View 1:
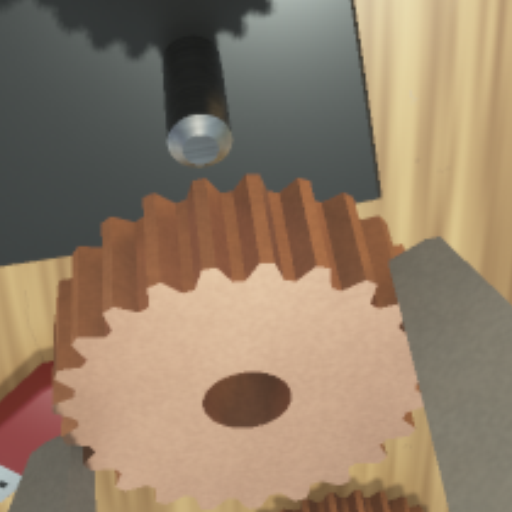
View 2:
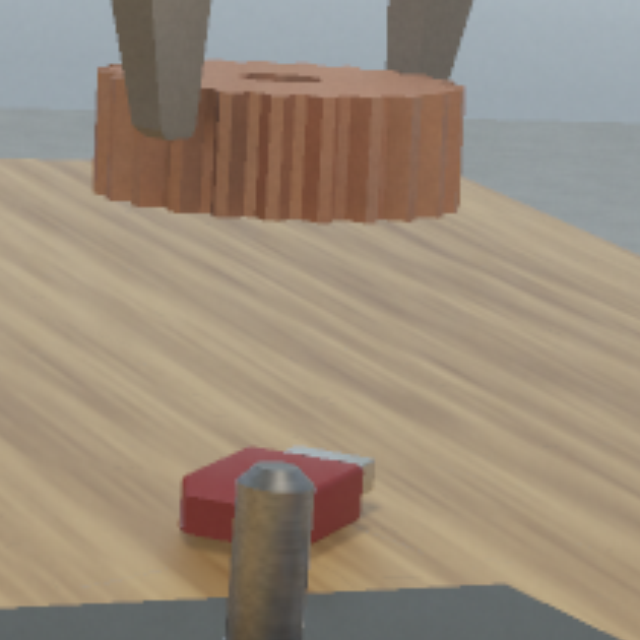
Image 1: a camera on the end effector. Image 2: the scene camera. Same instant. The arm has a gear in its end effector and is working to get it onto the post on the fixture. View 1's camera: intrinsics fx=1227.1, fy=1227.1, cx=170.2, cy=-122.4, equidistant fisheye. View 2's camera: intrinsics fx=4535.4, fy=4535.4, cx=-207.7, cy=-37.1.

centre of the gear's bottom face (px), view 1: (235, 311)
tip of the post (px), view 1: (200, 149)
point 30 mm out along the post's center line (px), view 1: (216, 296)
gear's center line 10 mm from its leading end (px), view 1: (243, 374)
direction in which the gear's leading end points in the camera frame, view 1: [-0.05, -0.43, 0.90]
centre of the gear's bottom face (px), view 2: (274, 198)
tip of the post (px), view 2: (277, 466)
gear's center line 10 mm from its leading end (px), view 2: (279, 112)
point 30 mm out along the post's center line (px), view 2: (297, 209)
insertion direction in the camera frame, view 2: [-0.06, 0.99, 0.12]
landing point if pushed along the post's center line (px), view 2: (254, 462)
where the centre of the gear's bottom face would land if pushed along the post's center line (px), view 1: (216, 159)
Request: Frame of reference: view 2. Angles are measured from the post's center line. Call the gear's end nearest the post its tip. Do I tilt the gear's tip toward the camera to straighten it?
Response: No.
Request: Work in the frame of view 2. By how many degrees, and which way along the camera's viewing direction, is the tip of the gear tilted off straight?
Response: 2.4° toward the camera
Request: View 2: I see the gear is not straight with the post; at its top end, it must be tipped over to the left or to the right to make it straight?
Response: It must be tipped to the right.
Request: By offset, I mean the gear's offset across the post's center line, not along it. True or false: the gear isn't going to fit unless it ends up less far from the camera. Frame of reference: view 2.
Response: True
